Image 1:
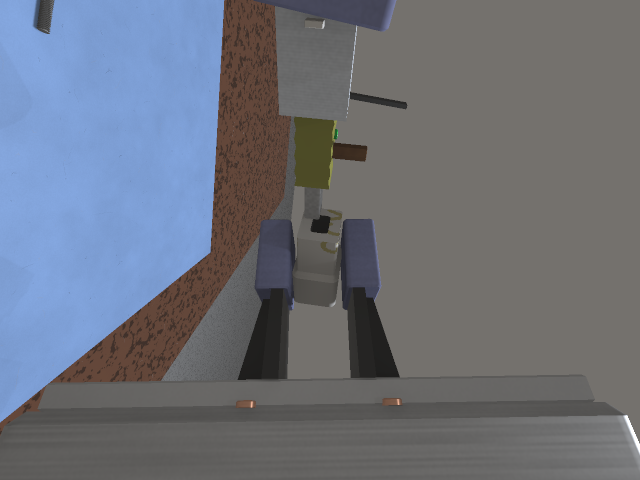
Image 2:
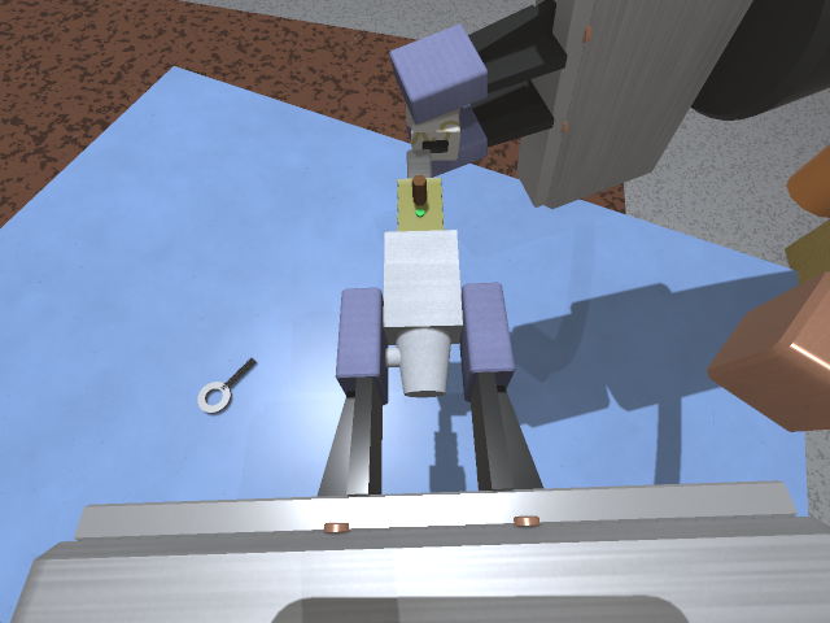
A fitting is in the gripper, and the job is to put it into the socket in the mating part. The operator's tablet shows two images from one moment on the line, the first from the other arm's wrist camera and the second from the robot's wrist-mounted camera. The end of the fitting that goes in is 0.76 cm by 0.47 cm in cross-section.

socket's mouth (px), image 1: (320,223)
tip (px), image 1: (313,211)
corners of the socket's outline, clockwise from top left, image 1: (314,214), (330,216), (327,234), (309,231)
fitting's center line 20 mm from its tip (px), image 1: (315,152)
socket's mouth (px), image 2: (435,146)
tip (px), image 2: (418,155)
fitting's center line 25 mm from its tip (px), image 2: (420,221)
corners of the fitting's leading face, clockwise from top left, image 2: (406,149), (430,149), (430,159), (407,160)
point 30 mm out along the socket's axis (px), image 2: (440,229)
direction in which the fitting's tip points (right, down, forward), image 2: [-0.02, -0.92, 0.39]
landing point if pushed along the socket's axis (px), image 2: (418,154)
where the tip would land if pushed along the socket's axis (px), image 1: (313,212)

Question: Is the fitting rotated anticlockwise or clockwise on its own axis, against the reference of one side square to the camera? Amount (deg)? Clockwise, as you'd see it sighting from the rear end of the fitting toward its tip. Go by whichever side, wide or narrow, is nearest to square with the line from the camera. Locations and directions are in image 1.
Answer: clockwise, 6°

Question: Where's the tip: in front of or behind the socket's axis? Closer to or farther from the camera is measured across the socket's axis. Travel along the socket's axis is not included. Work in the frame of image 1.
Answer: behind

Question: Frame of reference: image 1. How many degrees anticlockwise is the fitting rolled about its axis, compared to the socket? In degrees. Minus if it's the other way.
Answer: +2
